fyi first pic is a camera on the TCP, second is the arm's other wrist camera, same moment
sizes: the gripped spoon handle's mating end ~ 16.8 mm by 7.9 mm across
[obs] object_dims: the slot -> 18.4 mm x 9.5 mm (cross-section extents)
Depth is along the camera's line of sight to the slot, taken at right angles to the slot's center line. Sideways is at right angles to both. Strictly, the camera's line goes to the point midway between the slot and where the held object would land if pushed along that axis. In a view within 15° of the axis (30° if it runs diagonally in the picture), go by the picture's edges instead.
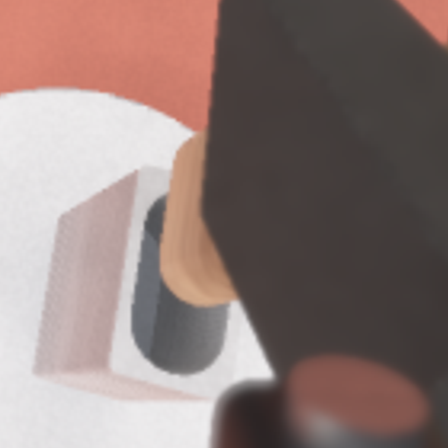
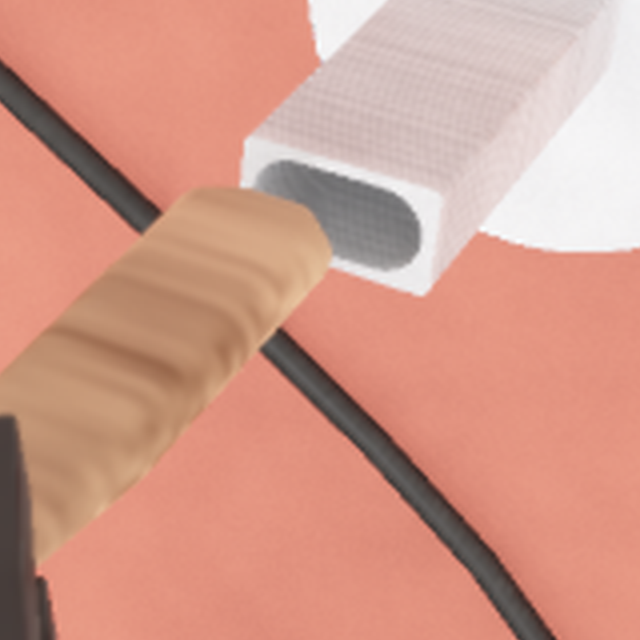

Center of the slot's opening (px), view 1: (184, 280)
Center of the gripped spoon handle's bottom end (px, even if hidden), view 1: (196, 222)
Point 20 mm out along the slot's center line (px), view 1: (235, 266)
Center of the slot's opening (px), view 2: (335, 215)
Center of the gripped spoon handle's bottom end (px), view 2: (271, 216)
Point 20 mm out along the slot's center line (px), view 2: (244, 315)
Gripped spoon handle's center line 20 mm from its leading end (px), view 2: (176, 315)
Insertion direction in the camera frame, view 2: [0.54, -0.56, 0.63]
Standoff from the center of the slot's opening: 3 mm
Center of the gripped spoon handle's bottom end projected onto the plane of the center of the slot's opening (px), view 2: (284, 202)
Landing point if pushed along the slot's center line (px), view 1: (189, 224)

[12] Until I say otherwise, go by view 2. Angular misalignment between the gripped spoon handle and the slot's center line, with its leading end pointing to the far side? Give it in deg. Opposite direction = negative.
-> 0

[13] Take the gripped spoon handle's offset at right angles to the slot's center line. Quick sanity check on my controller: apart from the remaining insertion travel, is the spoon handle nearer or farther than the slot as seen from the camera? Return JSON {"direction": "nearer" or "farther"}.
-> {"direction": "farther"}

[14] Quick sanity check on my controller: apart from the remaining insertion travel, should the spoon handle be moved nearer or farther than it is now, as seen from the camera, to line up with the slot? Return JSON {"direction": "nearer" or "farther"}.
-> {"direction": "nearer"}

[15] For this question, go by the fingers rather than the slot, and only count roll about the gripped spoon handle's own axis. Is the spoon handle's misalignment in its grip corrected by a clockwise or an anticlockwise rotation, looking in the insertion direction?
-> Anticlockwise

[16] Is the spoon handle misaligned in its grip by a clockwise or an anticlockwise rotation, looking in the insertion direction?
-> Clockwise

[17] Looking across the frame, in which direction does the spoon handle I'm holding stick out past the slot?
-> To the left.

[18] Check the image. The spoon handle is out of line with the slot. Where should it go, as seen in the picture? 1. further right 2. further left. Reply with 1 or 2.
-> 1

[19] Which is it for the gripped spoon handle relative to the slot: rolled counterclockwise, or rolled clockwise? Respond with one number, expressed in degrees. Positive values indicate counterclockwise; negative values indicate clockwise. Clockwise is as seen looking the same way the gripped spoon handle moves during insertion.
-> 0

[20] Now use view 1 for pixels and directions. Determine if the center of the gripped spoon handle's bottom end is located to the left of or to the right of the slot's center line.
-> Right

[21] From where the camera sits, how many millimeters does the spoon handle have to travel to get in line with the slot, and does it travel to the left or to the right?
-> 1 mm, to the left

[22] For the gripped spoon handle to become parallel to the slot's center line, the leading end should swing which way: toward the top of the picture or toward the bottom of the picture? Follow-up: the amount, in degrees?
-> 0°

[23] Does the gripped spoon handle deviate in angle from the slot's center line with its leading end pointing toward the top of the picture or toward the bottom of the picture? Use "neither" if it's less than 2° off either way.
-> neither

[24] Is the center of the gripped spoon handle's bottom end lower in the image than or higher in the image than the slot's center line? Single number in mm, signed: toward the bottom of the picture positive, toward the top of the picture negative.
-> -5
